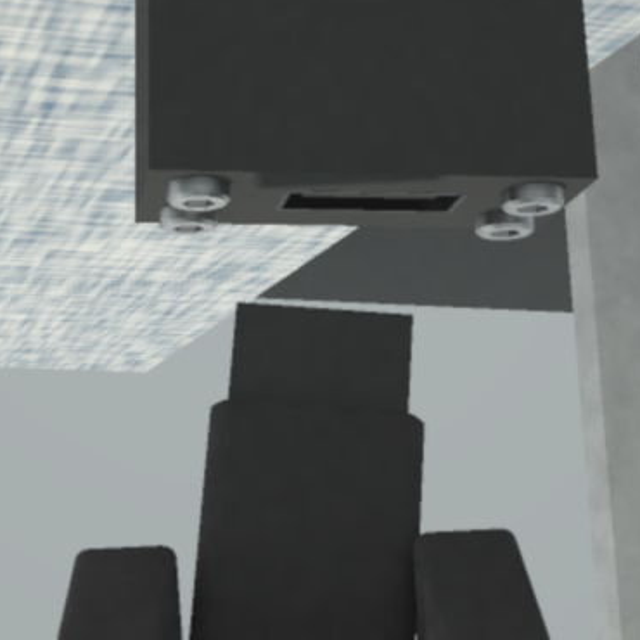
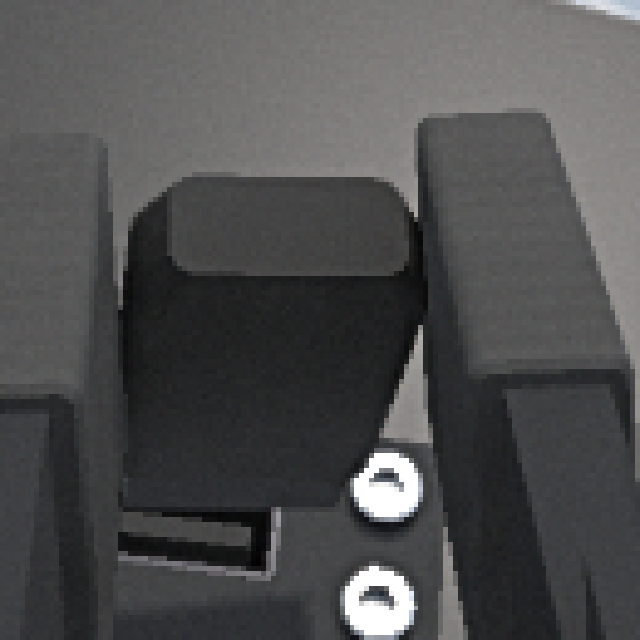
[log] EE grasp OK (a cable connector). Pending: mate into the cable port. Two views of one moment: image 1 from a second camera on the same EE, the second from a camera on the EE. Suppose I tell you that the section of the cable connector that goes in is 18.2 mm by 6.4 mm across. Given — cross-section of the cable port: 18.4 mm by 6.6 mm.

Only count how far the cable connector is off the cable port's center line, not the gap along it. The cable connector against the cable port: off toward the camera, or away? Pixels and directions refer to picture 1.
toward the camera

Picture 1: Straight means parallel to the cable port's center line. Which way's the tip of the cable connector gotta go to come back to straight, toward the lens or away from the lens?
Toward

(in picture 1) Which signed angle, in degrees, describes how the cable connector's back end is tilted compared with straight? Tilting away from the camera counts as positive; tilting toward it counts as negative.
-5.4°

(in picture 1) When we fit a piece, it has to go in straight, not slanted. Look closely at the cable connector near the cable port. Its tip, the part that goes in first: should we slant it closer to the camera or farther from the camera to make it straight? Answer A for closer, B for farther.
A

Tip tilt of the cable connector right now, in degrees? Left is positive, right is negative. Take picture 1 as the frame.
-5.5°

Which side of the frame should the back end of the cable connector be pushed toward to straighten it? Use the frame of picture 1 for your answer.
Right

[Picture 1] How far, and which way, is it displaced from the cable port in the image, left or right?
5.3 mm left

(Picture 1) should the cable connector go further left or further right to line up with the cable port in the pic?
further right
